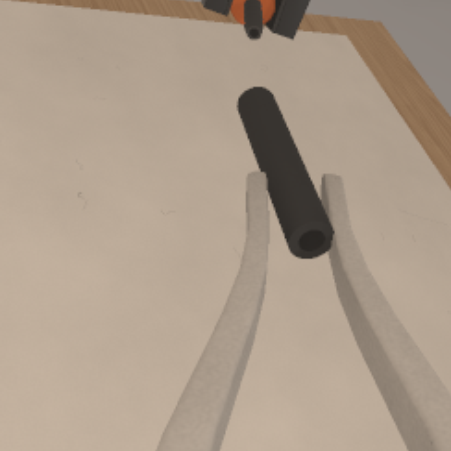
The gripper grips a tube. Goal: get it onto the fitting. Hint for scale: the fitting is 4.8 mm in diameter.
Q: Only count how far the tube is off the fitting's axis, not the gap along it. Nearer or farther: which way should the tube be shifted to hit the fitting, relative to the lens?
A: Nearer
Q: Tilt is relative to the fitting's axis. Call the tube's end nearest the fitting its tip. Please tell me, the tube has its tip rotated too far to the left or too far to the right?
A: Too far to the left.
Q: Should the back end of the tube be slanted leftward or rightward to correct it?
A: It should be slanted leftward.
